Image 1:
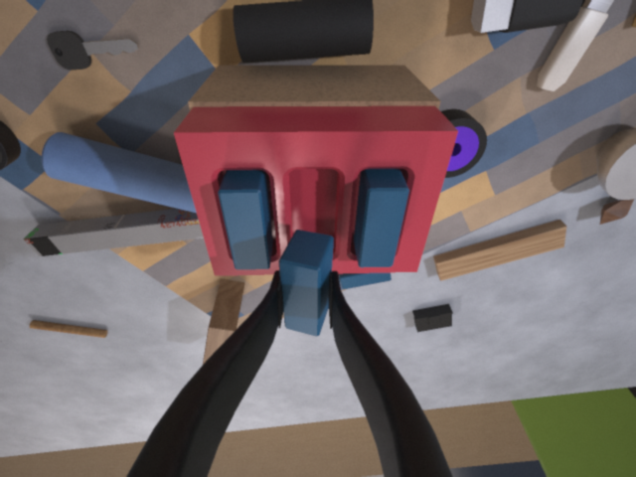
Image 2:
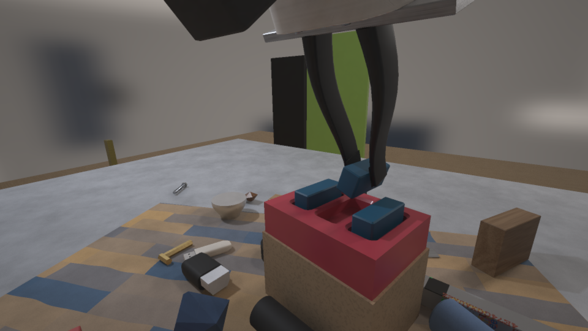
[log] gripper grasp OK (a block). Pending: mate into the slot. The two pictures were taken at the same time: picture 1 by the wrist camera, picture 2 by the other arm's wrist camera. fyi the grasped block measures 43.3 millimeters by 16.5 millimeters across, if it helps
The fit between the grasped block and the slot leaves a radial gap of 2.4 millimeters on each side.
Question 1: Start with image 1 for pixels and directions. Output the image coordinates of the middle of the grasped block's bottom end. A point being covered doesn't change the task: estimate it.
(314, 268)

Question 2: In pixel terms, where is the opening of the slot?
(313, 219)

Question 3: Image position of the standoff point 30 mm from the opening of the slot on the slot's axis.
(315, 267)

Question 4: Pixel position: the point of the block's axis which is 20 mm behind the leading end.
(300, 302)

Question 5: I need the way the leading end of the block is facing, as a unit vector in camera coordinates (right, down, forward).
[0.28, -0.62, 0.74]

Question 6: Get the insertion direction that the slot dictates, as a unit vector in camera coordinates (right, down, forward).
[-0.03, -0.64, 0.76]

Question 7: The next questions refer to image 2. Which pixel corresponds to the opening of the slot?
(345, 207)

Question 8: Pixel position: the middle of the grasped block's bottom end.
(359, 186)

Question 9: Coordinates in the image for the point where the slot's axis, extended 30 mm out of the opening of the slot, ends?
(347, 171)

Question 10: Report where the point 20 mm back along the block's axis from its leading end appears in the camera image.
(368, 165)

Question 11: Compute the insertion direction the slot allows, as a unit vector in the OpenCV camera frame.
[0.01, 0.96, 0.29]

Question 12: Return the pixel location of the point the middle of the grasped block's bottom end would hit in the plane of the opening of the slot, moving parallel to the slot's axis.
(358, 201)

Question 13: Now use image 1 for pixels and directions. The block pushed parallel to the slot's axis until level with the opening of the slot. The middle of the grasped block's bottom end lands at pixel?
(314, 249)

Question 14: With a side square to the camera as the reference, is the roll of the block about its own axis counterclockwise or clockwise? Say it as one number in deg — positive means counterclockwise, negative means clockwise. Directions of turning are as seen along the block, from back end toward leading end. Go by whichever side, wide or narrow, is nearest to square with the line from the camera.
16

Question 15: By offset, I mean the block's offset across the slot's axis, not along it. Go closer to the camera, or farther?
Closer.

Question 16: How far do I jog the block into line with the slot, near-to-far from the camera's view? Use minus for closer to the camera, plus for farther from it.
-18 mm

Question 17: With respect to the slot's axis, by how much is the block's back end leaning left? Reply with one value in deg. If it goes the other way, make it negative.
18

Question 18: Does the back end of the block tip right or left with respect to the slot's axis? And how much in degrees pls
Left, 18°
